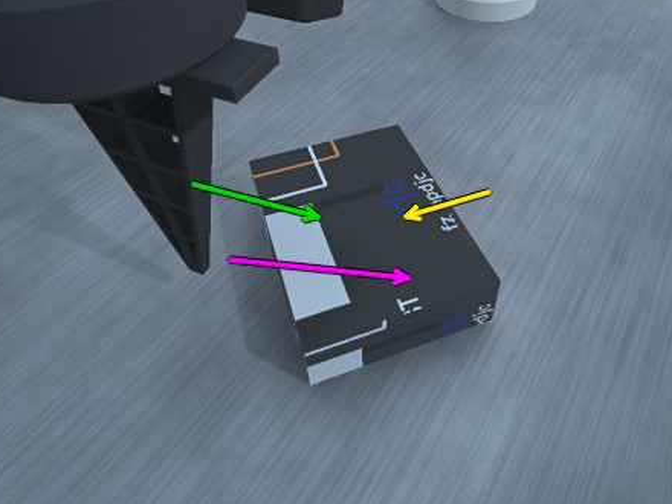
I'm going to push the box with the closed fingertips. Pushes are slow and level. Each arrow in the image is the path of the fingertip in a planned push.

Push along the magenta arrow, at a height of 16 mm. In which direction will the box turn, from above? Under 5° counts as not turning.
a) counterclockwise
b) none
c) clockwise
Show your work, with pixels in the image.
The push goes from [230, 259] to [407, 277].
In the image, it goes mostly right.
The center of mass is at [361, 234].
The push's line passes below the center of mass.
Pushing right, below the center of mass, turns it counterclockwise.
Answer: a
